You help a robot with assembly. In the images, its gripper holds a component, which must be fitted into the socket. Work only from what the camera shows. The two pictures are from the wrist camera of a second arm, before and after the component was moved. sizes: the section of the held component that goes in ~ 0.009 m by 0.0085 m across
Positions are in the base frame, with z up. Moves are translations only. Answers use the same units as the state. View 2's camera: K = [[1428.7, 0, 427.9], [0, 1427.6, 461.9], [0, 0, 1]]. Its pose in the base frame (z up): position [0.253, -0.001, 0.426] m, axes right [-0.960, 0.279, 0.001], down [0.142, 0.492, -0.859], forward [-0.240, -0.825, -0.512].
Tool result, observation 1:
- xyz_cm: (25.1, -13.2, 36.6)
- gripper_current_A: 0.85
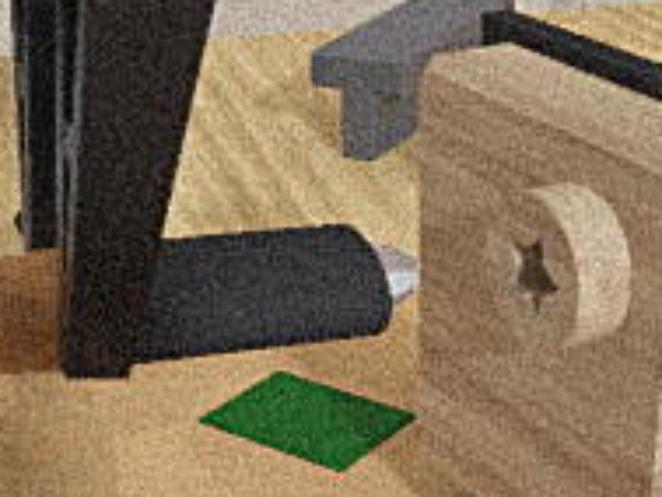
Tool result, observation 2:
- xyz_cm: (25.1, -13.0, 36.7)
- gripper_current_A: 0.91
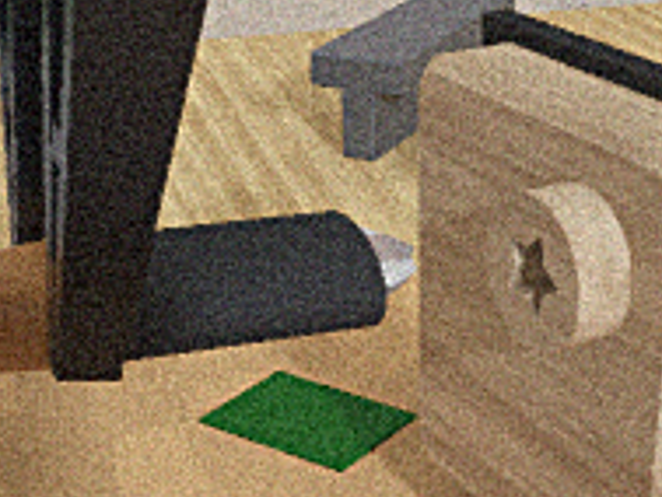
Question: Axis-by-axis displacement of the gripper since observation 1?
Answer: (0.0, 0.2, 0.1)
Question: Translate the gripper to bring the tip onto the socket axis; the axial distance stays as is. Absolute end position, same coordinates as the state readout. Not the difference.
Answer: (25.0, -12.6, 36.4)
